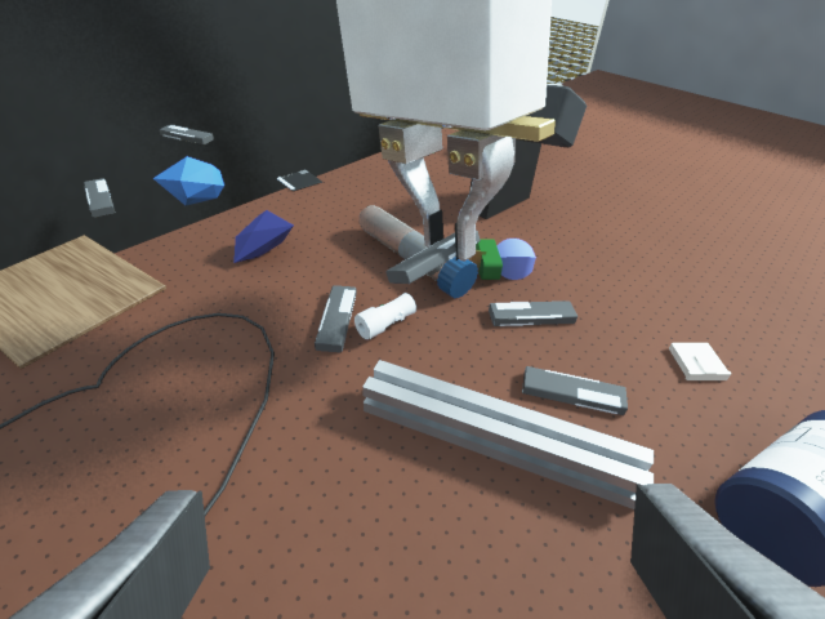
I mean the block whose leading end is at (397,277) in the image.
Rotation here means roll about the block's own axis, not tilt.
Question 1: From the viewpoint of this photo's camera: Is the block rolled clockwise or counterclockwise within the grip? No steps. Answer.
Counterclockwise
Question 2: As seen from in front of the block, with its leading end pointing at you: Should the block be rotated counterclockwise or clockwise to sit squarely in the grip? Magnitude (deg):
Clockwise, 18°
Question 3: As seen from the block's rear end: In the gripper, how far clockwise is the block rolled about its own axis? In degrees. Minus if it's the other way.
18
